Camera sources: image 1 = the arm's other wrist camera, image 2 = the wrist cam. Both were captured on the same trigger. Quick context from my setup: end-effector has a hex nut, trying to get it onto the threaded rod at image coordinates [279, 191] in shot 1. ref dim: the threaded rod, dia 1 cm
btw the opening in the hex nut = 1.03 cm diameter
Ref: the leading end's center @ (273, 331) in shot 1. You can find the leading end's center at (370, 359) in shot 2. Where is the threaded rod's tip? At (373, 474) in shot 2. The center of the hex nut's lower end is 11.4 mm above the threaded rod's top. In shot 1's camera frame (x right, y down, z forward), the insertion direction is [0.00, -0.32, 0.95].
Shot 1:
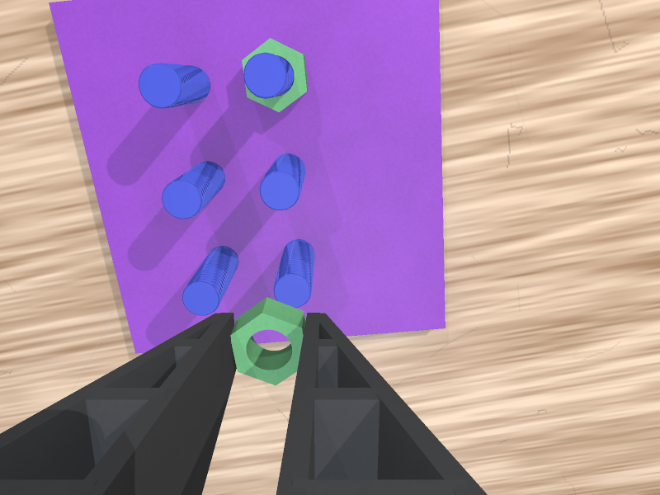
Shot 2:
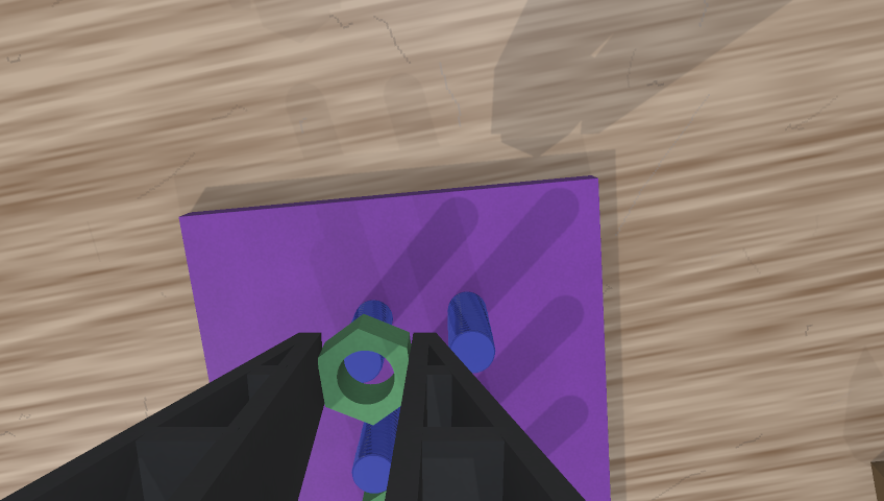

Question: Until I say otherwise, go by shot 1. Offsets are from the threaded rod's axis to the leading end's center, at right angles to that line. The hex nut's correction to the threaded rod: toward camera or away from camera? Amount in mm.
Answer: Toward camera, 30.5 mm.
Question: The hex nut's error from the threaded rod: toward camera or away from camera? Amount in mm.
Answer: Away from camera, 30.5 mm.
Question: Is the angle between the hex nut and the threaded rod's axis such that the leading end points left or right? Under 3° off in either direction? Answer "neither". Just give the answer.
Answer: neither
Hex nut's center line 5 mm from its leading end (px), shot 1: (270, 342)
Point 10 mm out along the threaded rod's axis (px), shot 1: (275, 201)
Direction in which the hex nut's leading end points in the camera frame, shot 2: [0.00, -0.22, 0.98]
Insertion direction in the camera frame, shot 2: [0.00, -0.22, 0.98]
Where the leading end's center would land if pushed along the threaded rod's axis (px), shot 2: (376, 338)
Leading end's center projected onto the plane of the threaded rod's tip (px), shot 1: (278, 310)
